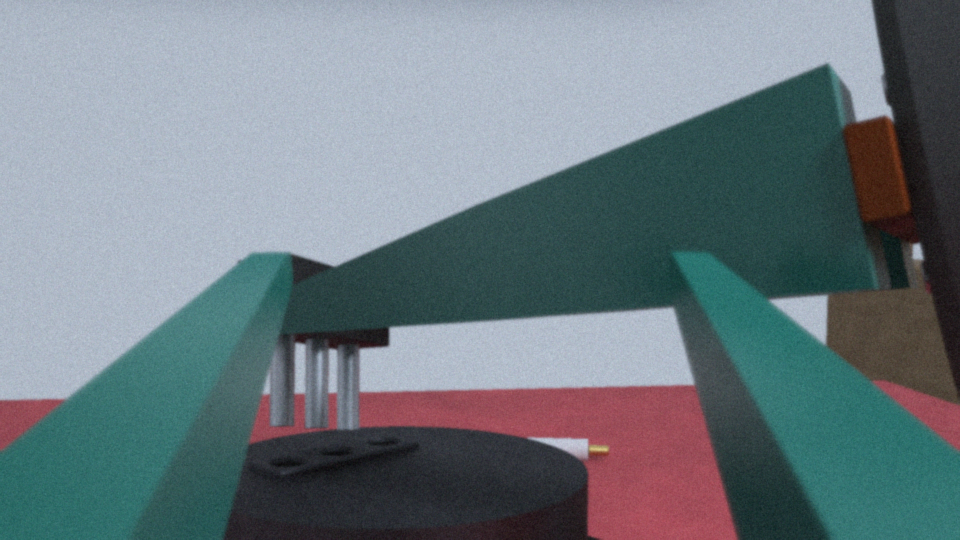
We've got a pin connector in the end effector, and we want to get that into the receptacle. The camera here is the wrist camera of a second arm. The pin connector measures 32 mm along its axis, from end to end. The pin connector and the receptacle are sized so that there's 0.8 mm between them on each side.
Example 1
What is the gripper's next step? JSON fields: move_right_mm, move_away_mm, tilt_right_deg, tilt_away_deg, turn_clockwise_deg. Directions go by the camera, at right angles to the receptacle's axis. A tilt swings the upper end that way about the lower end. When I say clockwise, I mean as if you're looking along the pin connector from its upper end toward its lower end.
{"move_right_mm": 4.1, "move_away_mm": -6.0, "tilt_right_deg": -1, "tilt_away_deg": -15, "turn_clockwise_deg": 19}
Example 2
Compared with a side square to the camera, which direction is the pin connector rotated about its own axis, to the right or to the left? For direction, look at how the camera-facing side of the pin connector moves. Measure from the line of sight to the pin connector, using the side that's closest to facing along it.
Left
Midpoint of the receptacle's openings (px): [337, 451]
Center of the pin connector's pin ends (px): [316, 428]
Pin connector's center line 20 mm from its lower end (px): [317, 330]
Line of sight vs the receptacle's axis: 76°
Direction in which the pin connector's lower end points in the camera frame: [0.02, 0.98, -0.19]
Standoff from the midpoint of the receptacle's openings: 3.4 mm
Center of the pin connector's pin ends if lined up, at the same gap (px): [337, 434]
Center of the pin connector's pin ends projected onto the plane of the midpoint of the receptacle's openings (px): [316, 444]
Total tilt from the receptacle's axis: 15°
